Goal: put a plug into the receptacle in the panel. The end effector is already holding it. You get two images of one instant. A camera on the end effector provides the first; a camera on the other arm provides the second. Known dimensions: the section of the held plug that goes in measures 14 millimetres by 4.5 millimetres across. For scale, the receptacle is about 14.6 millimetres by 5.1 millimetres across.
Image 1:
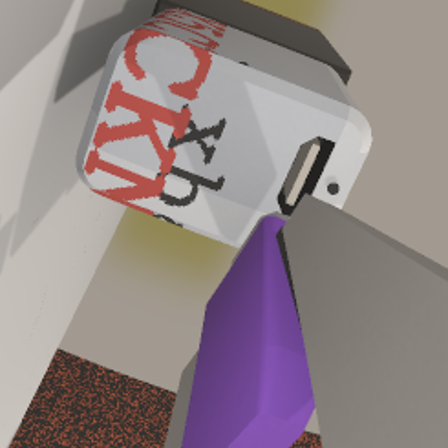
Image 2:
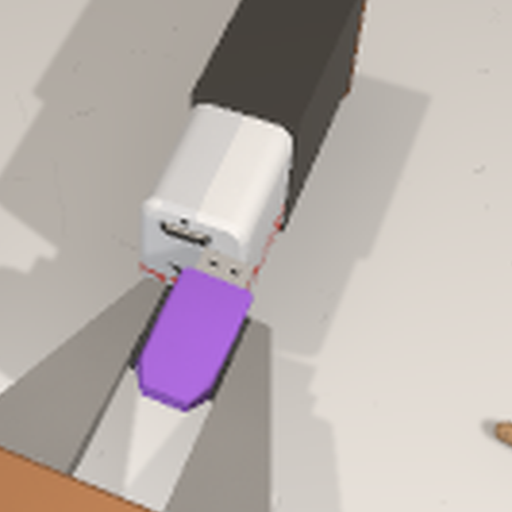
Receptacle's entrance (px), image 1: (303,177)
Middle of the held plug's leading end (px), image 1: (257,244)
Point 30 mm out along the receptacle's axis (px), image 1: (320,273)
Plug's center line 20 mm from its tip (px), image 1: (255,313)
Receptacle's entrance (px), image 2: (184,234)
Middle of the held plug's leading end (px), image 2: (228,260)
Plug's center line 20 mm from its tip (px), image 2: (201,318)
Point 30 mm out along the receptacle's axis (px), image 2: (141,321)
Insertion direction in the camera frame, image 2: [0.35, -0.78, 0.51]
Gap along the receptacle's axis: 1.9 mm
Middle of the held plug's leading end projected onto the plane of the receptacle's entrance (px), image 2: (231,255)
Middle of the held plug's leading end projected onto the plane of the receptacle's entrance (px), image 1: (257,239)
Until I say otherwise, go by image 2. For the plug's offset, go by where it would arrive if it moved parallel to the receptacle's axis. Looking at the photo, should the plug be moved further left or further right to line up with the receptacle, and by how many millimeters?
Further left, 13.5 mm
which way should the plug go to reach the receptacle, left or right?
left
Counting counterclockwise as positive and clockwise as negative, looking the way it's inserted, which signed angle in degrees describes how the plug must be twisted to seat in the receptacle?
7°
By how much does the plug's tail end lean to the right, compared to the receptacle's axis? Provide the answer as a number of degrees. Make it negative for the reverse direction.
0
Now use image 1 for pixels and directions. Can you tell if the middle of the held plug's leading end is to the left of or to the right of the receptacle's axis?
Left
